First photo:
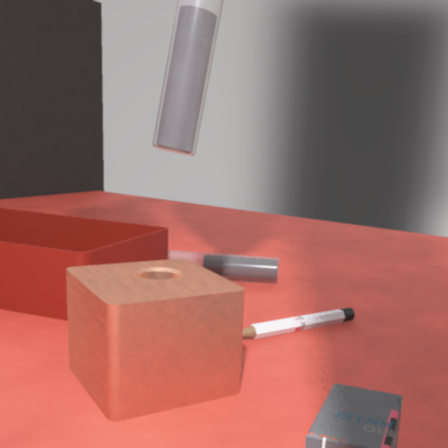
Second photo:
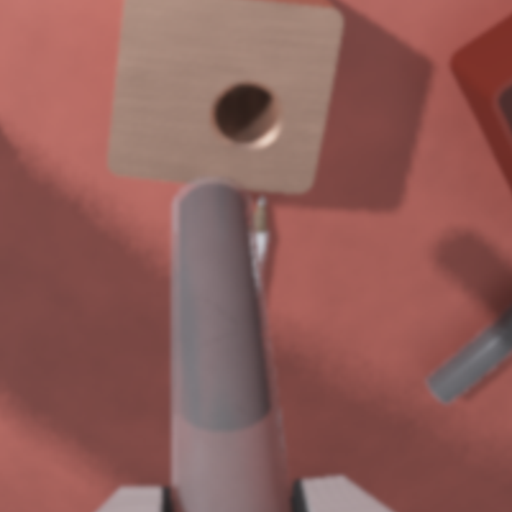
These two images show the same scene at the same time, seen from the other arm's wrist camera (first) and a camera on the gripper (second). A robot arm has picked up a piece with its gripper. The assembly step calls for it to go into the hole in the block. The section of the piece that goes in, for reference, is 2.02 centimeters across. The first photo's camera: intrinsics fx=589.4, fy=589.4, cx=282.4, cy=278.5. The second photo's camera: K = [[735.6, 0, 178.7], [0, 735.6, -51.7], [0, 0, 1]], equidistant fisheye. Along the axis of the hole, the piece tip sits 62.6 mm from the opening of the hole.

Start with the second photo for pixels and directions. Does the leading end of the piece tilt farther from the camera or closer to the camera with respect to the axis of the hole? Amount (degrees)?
10.8° closer

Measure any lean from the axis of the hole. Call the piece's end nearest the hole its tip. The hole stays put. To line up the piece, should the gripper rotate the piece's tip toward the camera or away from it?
Rotate the tip 10.8° away from the camera.

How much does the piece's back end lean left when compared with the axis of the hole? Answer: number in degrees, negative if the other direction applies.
+1.7

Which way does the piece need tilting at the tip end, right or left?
Left

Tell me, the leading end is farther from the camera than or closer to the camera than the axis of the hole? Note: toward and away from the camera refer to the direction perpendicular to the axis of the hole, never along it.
Closer
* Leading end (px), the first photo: [173, 151]
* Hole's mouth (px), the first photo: [158, 273]
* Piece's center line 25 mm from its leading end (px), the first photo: [183, 97]
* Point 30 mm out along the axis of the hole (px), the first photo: [158, 215]
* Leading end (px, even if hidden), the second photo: [212, 204]
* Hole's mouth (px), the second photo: [246, 116]
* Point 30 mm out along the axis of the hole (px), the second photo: [255, 153]
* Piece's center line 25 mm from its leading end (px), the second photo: [216, 272]
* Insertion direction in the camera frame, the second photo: [0.00, -0.15, 0.99]
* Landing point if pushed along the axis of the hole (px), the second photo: [203, 115]
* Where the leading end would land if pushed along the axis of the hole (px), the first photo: [171, 279]
